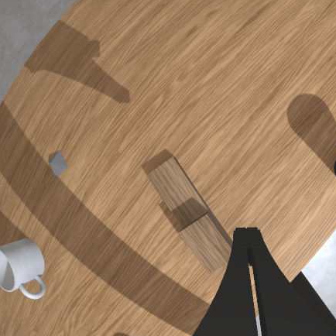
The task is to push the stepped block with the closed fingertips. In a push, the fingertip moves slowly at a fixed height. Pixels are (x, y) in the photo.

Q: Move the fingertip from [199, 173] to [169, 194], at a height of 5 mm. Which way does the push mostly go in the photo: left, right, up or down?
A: left

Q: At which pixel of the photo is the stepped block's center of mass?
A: [198, 224]

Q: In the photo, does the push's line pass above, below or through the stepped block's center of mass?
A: Above it

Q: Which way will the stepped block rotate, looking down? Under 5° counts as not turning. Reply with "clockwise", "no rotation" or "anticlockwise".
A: anticlockwise
